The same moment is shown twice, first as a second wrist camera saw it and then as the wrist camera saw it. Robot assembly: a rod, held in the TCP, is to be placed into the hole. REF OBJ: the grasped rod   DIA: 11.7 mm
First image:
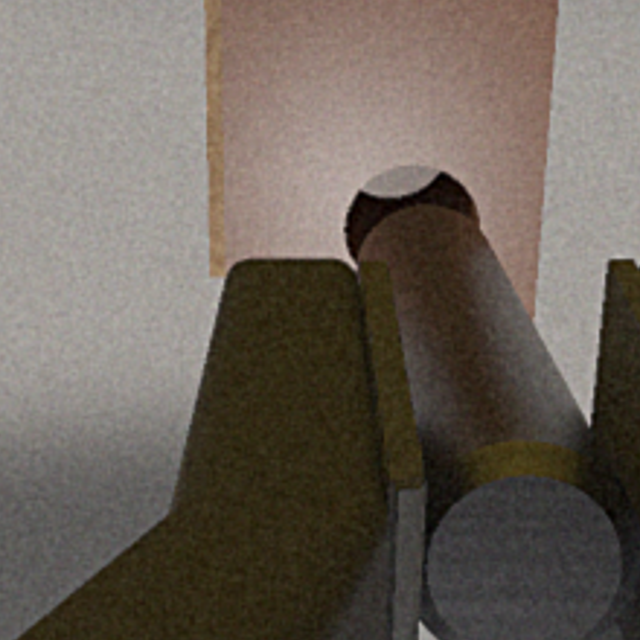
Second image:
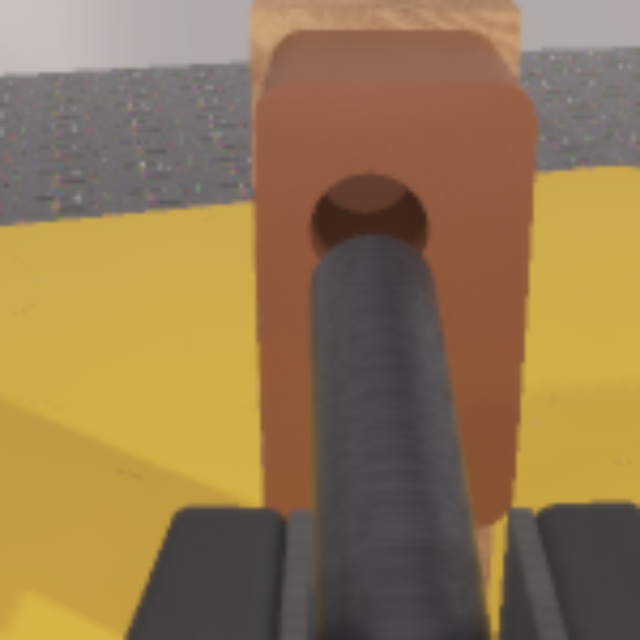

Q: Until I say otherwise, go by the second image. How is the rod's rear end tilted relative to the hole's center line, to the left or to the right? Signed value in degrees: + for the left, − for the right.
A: -1
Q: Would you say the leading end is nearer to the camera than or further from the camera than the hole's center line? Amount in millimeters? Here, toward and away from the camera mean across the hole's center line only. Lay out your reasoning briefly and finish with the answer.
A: The second image: leading end at [371, 281], hole at [369, 230]
The first image: leading end at [424, 270], hole at [411, 228]
Let g be the gap along the axis, d the offset away from the second image's camera, and s the offset to the right in the second image
s ≈ -0.1 mm
In the second image it looks 4.8 mm out along the axis: 0.34 g + 0.94 d = 4.8
In the first image it looks 3.7 mm out along the axis: 0.39 g - 0.9 d - 0.16 s = 3.7
Solving: g = 11.6 mm, d = 0.9 mm
So: Further, 0.9 mm
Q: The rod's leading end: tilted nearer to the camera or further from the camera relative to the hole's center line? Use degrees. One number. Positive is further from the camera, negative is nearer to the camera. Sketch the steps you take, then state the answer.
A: Leading end at [371, 281]
30 mm back along its center line: [390, 501]
If it were straight, that would be at [381, 440]
The difference has a component of 64.6 px further from the camera
At about 11.63 px/mm, that's 64.6 / 11.63 = 5.6 mm
Its rear end leans asin(5.6 / 30) = 11° that way, so its leading end points nearer to the camera
So: -11
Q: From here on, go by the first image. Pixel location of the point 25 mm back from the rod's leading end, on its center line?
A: [452, 355]
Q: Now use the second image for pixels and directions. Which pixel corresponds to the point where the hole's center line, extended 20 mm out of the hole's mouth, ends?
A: [374, 308]
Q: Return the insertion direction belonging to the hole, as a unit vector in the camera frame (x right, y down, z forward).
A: [-0.02, -0.29, 0.96]
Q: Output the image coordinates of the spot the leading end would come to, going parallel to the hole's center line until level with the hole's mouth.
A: [369, 239]
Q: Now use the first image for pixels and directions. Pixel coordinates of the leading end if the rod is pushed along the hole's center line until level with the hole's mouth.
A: [412, 218]
